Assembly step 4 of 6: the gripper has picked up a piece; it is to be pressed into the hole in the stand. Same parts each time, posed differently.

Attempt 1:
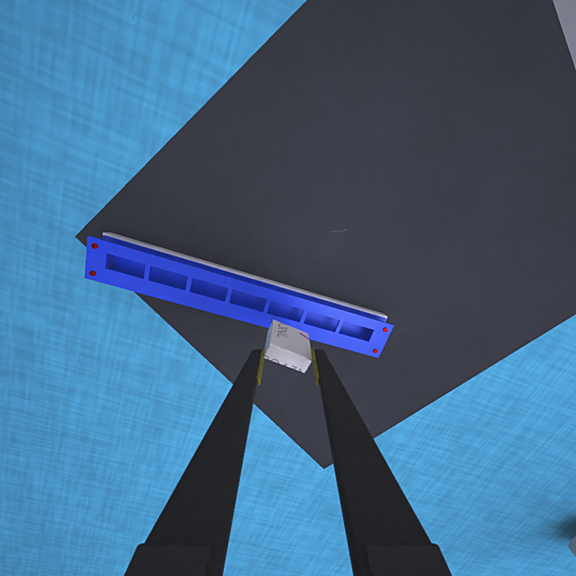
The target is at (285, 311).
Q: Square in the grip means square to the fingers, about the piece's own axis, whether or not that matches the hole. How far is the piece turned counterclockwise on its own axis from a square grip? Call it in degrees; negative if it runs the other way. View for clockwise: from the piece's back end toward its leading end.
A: -24

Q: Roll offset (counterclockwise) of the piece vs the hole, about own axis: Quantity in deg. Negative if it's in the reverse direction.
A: -7

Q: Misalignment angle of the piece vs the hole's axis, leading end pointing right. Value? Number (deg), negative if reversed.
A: 2

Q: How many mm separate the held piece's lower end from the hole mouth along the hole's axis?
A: 23.7 mm

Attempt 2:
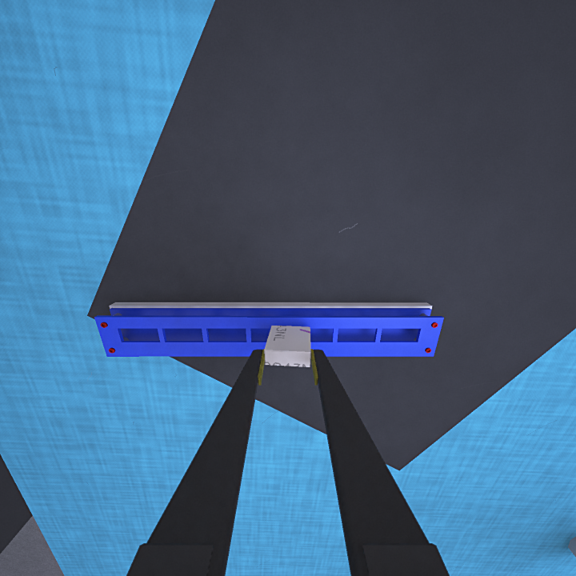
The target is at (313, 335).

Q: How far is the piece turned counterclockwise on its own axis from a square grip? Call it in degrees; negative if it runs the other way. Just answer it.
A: 0

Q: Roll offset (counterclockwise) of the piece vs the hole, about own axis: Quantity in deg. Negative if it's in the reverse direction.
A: 0

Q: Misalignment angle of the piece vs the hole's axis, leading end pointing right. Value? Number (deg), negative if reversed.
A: 5

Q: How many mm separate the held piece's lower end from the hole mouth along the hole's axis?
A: 1.7 mm

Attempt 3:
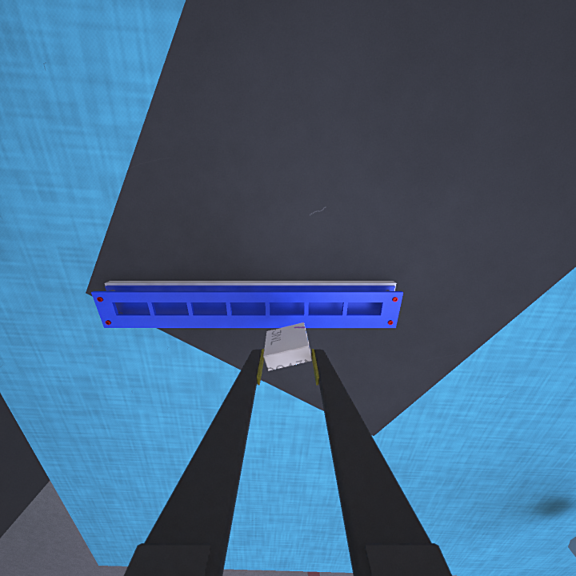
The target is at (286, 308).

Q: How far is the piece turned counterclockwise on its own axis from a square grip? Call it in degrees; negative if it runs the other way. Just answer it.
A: 14

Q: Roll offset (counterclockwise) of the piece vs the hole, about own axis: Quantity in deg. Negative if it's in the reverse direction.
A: 14

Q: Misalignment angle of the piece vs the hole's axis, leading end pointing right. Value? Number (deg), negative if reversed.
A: -1

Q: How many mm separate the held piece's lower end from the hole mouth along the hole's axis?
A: 24.0 mm

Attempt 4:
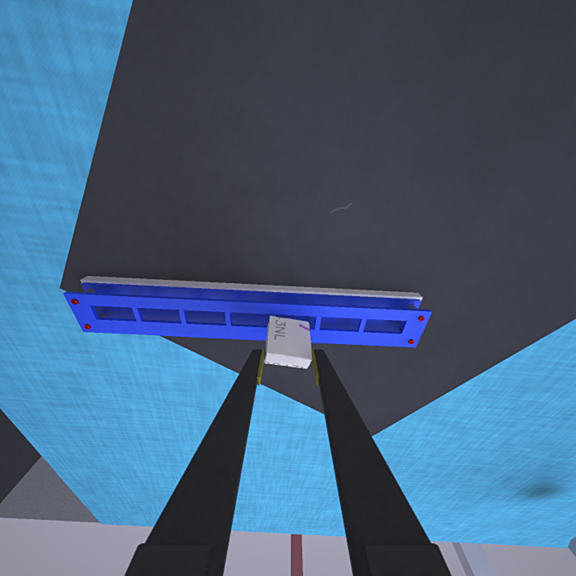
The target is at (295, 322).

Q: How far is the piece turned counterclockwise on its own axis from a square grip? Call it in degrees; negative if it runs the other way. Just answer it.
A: -13

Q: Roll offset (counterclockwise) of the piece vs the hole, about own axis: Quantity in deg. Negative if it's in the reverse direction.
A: -10

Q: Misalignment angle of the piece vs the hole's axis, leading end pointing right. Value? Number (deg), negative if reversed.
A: 0

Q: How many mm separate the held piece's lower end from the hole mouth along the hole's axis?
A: 1.5 mm

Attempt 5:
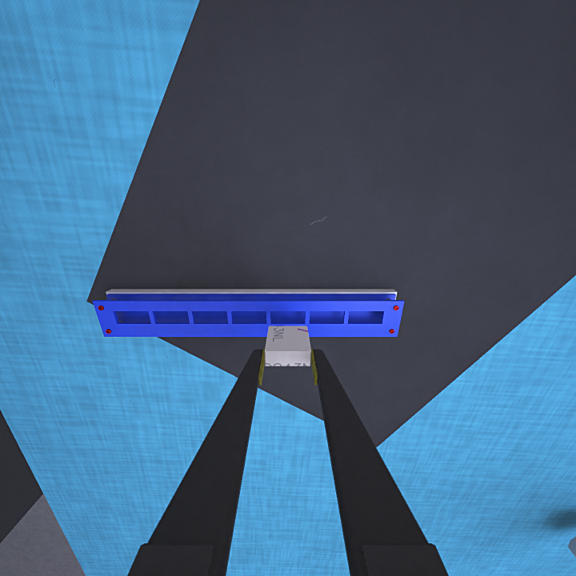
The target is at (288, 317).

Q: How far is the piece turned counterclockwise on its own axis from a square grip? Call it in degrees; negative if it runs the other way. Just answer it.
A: 0

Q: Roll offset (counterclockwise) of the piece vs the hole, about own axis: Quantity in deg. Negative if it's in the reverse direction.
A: 0

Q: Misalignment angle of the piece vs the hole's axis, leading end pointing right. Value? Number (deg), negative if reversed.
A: 0

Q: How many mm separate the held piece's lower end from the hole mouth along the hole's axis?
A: 21.2 mm

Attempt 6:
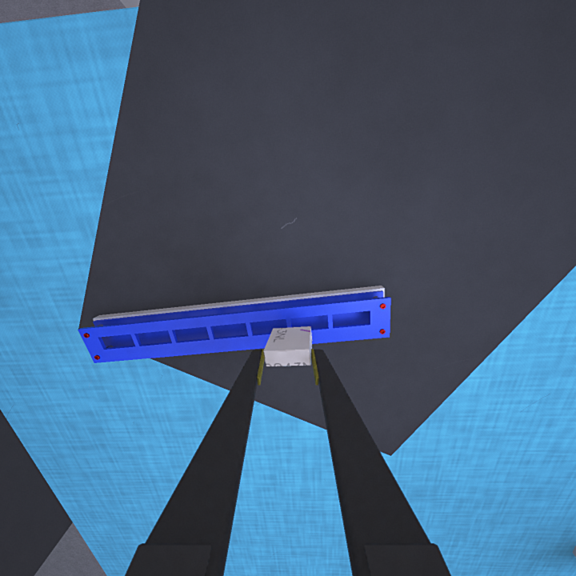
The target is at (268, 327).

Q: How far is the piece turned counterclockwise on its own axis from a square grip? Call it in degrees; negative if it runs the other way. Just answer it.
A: 7

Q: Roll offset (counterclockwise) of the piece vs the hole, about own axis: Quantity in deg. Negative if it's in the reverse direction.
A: 0

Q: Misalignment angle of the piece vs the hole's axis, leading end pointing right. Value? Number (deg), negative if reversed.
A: 6

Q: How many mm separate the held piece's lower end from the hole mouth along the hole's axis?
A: 12.0 mm

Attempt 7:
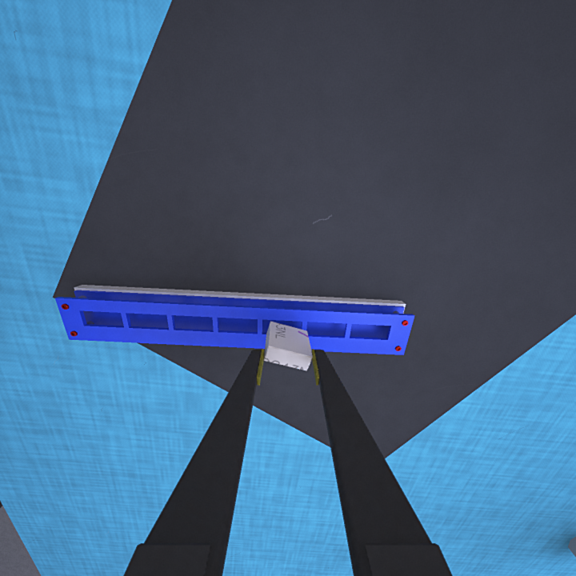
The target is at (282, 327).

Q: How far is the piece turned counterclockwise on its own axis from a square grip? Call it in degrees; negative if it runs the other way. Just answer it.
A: -18

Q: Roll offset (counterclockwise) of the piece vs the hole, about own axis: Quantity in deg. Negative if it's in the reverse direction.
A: -15

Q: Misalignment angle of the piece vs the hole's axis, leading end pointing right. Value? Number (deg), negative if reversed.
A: -2

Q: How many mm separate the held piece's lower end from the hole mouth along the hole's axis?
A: 0.6 mm
